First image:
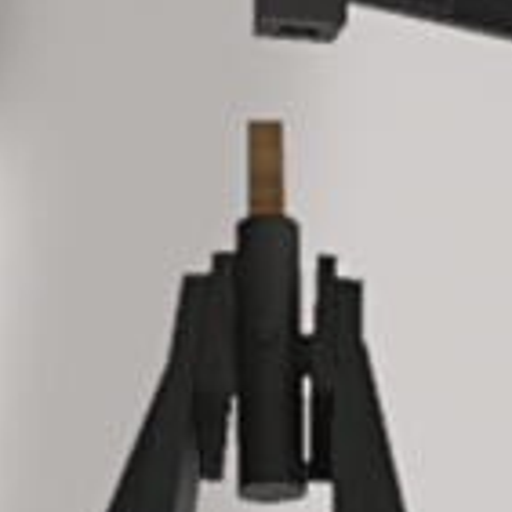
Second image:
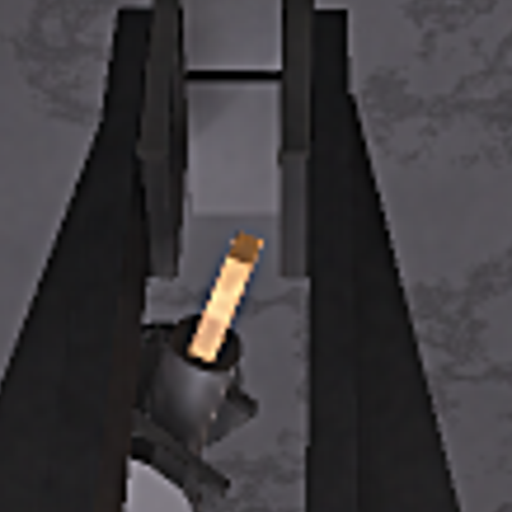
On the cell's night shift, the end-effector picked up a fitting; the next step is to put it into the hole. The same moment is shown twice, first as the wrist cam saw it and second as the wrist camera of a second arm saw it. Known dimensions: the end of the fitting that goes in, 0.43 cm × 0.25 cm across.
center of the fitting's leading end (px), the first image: (265, 125)
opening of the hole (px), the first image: (298, 30)
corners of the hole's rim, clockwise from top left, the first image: (281, 25), (321, 28), (316, 36), (276, 32)
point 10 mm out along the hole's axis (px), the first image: (296, 115)
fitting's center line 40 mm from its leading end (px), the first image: (271, 457)
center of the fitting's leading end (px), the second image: (245, 248)
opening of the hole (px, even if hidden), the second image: (241, 178)
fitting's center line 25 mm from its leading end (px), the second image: (175, 421)
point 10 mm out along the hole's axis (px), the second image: (243, 262)
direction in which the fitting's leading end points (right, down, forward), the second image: [0.31, -0.76, -0.57]
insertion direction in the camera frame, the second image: [0.00, -0.80, -0.60]
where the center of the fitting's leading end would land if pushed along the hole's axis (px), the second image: (242, 153)
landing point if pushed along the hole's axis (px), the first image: (268, 27)

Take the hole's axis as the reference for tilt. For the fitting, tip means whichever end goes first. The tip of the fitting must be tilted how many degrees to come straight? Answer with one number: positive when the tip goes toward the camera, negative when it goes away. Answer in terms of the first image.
+18°

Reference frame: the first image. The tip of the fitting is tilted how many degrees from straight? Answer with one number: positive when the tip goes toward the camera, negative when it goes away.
-18°

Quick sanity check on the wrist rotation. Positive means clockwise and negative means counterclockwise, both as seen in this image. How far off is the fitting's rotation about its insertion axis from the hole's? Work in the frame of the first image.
-13°

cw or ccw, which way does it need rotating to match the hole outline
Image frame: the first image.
cw

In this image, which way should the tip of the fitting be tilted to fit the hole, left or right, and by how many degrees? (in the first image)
Right, 3 degrees

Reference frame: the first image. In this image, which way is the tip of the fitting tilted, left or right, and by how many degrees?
Left, 3 degrees

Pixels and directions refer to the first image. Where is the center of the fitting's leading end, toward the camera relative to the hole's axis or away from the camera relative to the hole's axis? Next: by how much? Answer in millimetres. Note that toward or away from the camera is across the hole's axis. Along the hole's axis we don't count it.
toward, 0.6 mm

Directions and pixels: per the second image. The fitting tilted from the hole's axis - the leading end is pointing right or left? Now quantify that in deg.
right, 18 degrees

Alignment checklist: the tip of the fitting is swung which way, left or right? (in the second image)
right

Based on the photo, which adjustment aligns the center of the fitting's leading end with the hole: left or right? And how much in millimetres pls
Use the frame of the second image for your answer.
left, 0.2 mm
